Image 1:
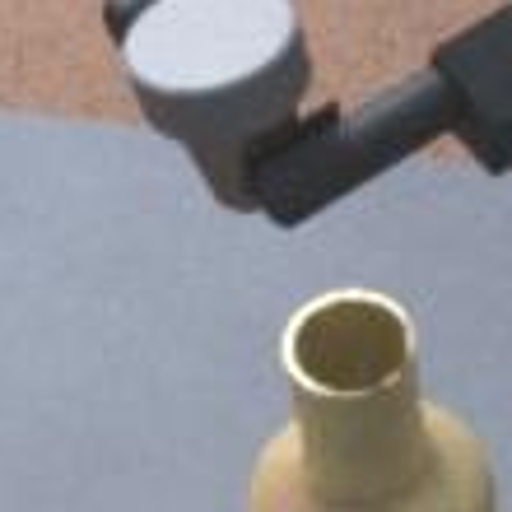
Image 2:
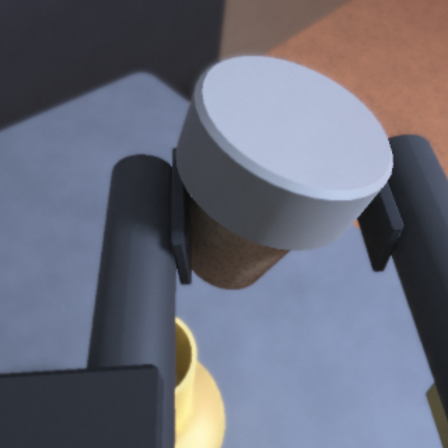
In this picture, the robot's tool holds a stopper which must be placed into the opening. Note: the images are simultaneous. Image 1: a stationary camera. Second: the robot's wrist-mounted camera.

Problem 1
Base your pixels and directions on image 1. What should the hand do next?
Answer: Swing the stopper's top 7° right and 10° toward the camera, pivoting on its bottom. Move the stopper 13.3 mm right and 12.5 mm toward the camera. Then slide it straight in.
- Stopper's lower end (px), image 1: (258, 181)
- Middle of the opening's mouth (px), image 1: (349, 343)
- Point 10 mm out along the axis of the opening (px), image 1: (345, 316)
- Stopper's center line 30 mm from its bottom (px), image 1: (220, 68)
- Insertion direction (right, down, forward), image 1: [-0.02, 0.59, 0.81]
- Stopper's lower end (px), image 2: (224, 252)
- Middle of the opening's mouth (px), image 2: (148, 354)
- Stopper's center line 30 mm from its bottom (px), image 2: (276, 155)
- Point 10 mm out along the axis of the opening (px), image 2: (147, 339)
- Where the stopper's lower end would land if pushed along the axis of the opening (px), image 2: (208, 335)
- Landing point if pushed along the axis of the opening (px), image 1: (280, 306)

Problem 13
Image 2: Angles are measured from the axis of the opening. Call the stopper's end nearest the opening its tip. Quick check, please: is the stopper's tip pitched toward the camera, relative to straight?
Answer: Yes

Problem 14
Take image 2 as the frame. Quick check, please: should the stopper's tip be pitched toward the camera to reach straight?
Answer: No
